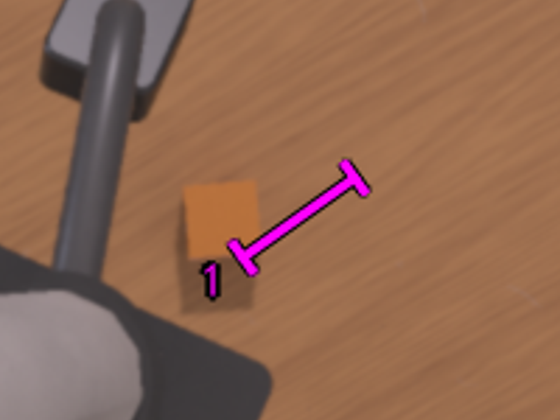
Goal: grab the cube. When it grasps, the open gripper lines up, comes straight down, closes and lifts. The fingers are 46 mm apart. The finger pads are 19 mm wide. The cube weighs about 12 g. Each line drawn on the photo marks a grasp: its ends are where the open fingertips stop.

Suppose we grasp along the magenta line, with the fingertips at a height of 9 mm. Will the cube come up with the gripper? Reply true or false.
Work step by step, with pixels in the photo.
Open fingertips: (242, 257) and (354, 178)
Way in: a finger hits the cube at (208, 249).
Answer: false
